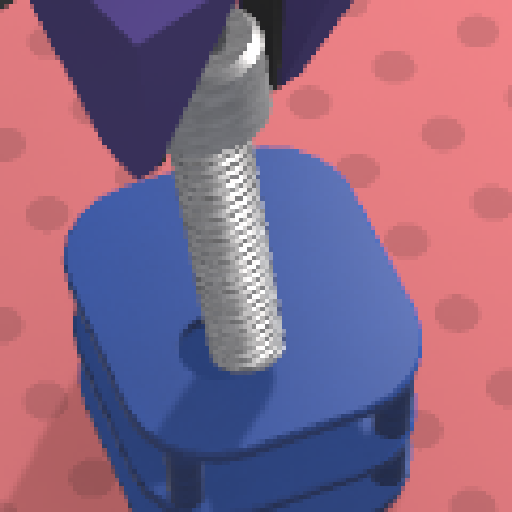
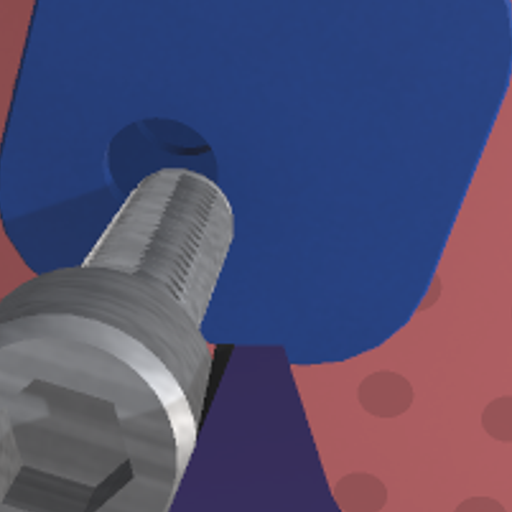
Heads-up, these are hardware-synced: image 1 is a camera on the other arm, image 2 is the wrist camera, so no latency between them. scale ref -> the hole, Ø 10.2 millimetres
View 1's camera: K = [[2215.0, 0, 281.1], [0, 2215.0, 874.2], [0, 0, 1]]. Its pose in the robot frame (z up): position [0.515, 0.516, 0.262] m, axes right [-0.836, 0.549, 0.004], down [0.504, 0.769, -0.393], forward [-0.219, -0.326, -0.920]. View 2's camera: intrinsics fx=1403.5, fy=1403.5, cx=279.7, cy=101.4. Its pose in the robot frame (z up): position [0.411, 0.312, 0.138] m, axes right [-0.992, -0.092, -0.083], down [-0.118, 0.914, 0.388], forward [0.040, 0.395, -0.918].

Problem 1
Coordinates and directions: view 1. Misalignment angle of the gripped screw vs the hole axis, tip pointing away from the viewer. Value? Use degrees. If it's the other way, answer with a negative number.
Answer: -9.5
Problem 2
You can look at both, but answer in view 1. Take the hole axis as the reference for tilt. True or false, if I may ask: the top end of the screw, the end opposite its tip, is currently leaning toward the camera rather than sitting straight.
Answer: False
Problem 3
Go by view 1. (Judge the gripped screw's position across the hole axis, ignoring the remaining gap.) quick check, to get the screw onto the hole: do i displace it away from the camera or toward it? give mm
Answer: away from the camera, 2 mm
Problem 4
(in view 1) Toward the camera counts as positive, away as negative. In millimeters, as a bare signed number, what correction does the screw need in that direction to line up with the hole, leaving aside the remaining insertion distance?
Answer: -2
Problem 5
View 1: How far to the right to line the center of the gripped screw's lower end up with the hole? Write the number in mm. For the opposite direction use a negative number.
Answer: -4
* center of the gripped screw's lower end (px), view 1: (247, 347)
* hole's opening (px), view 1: (217, 346)
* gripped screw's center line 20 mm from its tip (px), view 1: (225, 225)
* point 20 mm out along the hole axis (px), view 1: (213, 244)
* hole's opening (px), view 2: (160, 171)
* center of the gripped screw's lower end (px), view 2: (179, 221)
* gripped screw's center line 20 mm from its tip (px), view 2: (139, 297)
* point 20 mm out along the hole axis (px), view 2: (117, 286)
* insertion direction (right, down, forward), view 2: [0.08, -0.39, 0.92]
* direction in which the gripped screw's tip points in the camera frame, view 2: [0.08, -0.19, 0.98]
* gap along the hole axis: 2 mm
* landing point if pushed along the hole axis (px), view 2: (183, 210)
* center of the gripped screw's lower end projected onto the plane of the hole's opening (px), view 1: (247, 358)
